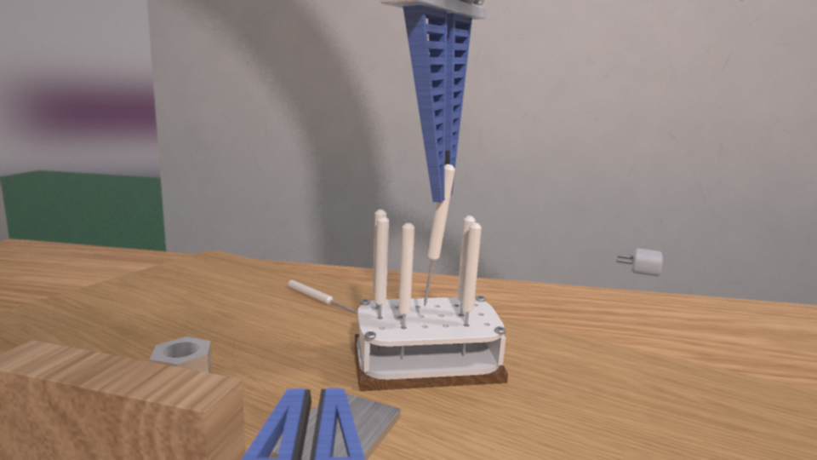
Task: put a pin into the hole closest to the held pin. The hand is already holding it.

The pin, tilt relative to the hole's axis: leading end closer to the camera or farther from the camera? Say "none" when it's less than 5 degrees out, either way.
none

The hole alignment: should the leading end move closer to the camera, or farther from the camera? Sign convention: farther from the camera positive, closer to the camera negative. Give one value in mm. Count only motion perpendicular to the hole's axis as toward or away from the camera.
-0.4

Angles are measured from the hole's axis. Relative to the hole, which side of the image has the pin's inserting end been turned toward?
Left

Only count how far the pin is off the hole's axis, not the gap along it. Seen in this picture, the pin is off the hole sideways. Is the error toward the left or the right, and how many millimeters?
Toward the left, 0.9 mm

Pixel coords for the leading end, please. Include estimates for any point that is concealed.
(424, 307)

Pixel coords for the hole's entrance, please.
(424, 326)

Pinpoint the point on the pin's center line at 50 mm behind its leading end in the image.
(437, 232)

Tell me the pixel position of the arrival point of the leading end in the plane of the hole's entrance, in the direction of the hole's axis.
(423, 326)
